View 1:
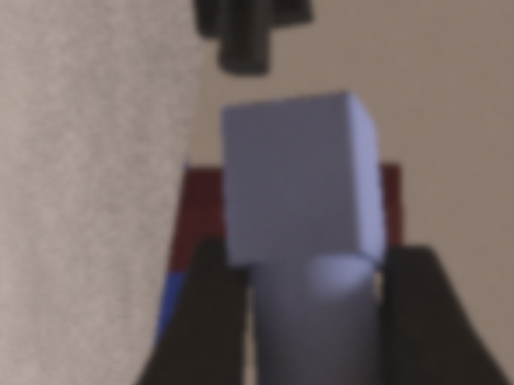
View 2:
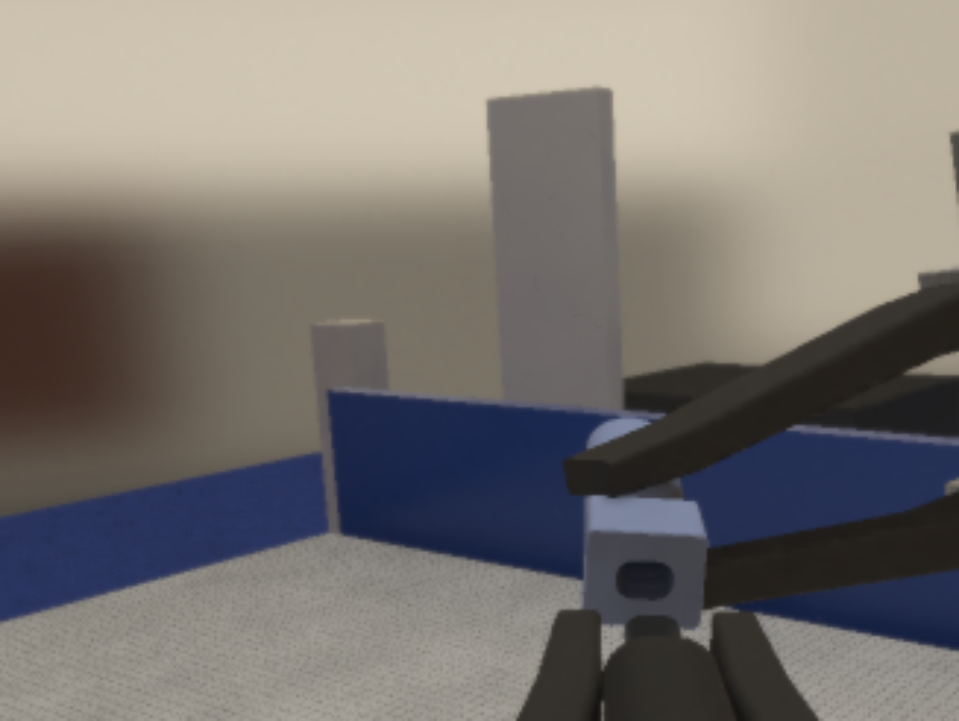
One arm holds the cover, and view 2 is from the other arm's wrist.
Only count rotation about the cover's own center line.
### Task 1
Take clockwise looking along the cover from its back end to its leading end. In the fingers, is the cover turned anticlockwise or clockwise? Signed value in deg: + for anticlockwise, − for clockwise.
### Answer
14.2
